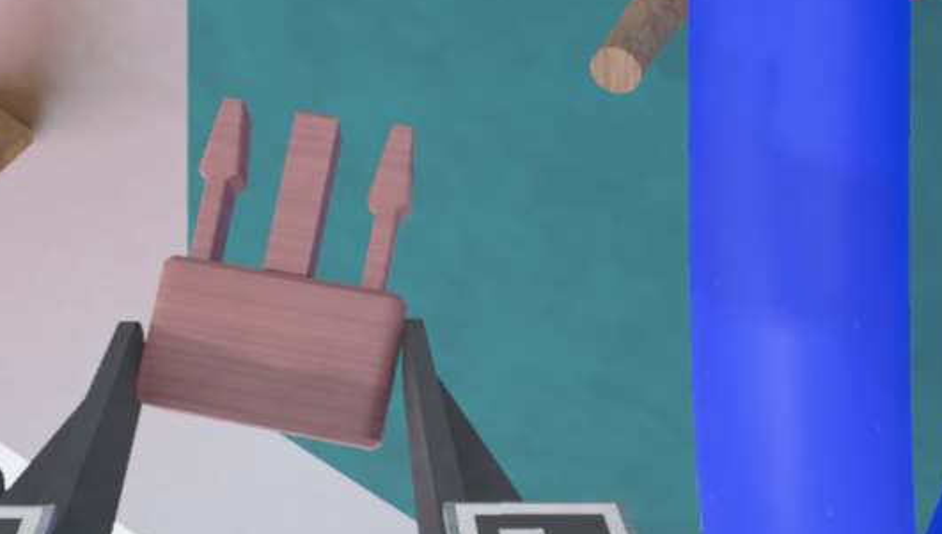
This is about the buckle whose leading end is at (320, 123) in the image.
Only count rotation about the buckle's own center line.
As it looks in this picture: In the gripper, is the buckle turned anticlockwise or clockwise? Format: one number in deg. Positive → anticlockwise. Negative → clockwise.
5
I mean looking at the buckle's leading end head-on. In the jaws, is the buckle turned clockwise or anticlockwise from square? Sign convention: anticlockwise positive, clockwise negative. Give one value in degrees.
-5
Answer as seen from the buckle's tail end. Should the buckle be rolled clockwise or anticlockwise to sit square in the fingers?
Clockwise
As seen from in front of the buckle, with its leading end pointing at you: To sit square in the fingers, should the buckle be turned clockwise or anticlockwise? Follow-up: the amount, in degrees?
5 degrees anticlockwise
